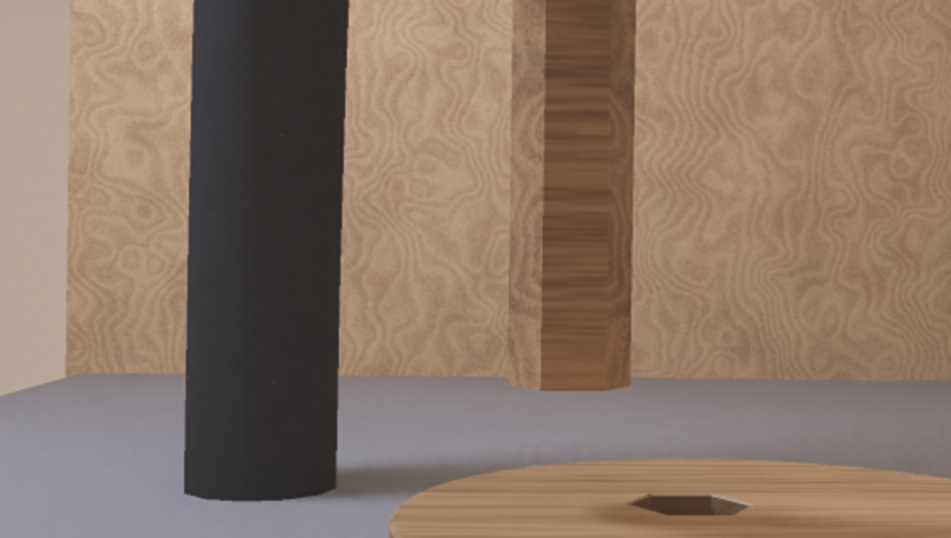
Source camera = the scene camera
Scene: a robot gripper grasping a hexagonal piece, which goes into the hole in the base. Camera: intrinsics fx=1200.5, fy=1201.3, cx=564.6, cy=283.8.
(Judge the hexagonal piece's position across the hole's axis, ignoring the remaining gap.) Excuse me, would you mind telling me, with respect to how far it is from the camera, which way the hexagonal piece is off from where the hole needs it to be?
Too near the camera
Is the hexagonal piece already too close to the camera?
Yes
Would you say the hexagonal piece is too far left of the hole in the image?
Yes
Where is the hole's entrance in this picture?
(689, 503)
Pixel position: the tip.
(568, 385)
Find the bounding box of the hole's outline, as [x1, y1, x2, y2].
[631, 493, 748, 514]
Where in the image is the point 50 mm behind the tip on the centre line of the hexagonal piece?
(573, 96)
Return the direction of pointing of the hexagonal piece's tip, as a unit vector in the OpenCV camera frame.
[-0.01, 1.00, 0.01]
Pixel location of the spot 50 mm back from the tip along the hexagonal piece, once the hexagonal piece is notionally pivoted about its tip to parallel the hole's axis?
(574, 96)
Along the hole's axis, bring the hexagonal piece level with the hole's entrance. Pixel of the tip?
(566, 504)
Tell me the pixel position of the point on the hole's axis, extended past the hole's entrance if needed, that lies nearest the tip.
(691, 386)
